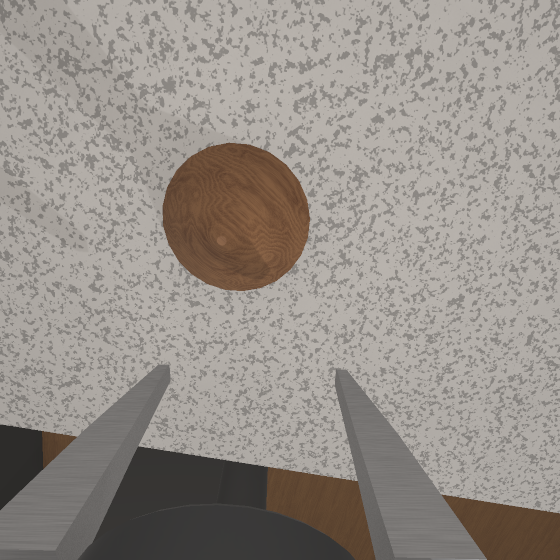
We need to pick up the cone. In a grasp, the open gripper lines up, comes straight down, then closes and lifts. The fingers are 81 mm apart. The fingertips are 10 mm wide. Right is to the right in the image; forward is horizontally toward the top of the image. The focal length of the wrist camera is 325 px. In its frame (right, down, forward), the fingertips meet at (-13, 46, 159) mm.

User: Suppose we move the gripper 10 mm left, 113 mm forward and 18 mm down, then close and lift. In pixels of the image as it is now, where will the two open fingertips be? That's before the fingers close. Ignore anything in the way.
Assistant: (130, 121) and (319, 128)

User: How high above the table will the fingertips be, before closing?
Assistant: 28 mm

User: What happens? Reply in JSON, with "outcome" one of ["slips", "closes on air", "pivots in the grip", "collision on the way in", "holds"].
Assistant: {"outcome": "closes on air"}

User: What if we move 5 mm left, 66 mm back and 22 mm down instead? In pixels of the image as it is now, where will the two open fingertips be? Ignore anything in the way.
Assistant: (185, 441) and (315, 444)

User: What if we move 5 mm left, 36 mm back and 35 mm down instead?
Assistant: (187, 387) and (315, 391)

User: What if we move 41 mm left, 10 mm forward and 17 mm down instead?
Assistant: (100, 337) and (254, 341)

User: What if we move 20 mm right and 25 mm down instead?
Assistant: (219, 345) and (363, 349)

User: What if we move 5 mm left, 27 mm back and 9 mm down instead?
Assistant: (172, 404) and (321, 408)

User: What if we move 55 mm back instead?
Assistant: (181, 458) and (329, 461)

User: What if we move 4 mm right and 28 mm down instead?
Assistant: (192, 342) and (333, 346)
